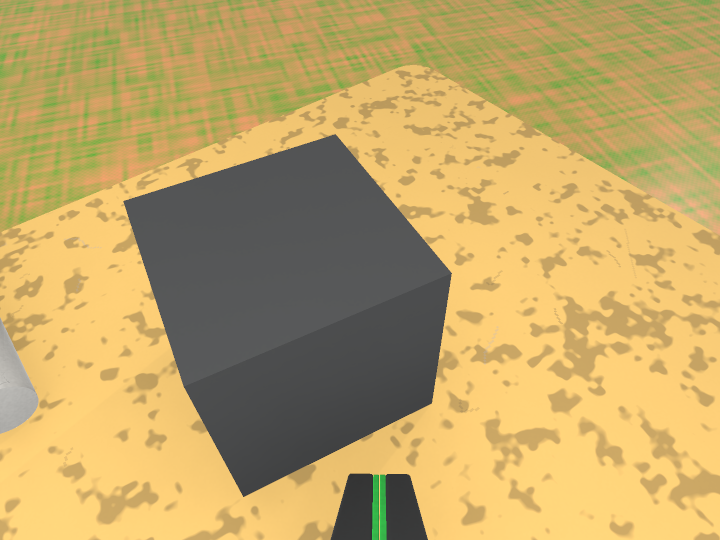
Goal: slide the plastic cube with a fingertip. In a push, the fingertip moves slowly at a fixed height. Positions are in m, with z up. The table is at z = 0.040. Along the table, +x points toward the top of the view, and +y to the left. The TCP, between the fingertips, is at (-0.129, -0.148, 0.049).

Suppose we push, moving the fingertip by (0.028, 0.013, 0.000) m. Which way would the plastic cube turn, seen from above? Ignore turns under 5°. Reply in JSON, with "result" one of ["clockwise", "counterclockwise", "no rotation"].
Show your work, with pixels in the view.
The push goes from (379, 511) to (323, 394).
In the view, it goes mostly up.
The center of mass is at (290, 310). Projected to the push's height, it's at (298, 350).
The push's line passes through the center of mass.
Pushing up, through the center of mass, slides it with almost no turn.
Answer: {"result": "no rotation"}
